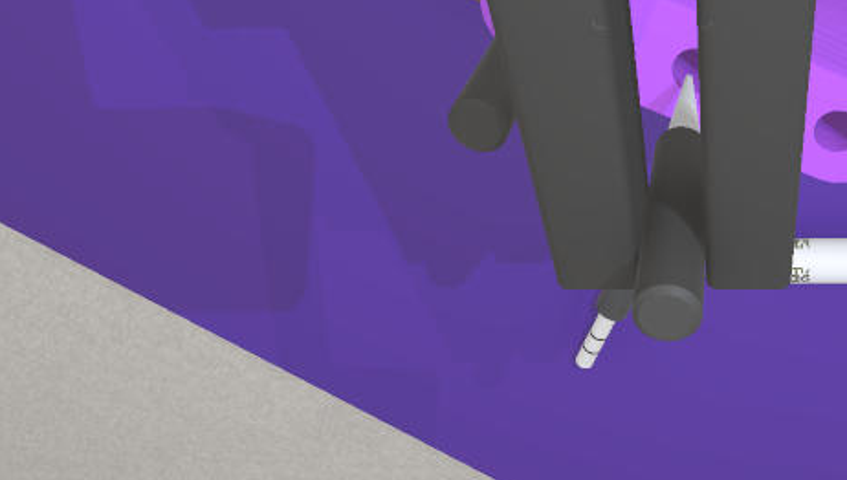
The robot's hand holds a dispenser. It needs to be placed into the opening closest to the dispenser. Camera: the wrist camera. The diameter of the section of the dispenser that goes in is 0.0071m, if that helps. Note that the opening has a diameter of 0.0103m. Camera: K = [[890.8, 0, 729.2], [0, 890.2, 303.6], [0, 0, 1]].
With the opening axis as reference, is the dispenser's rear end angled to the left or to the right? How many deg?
2.5° right
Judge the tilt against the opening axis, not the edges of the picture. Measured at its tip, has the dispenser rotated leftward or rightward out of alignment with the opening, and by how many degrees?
Leftward, 2.5°
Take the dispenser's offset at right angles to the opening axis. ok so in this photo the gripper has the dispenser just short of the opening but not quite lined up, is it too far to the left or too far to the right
too far to the left
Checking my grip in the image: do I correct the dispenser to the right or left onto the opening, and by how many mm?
Right, 1.2 mm
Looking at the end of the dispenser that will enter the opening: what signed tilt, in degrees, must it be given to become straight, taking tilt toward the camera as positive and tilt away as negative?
4.5°
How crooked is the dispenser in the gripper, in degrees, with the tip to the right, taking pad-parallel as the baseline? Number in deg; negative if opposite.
0.0
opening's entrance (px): [696, 71]
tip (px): [688, 77]
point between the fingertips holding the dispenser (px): [676, 237]
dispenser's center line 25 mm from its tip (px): [684, 130]
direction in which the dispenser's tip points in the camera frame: [0.00, -0.60, 0.80]
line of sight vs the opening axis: 26.6°
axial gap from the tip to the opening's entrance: 3.1 mm
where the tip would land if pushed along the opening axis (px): [690, 71]
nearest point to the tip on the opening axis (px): [694, 78]
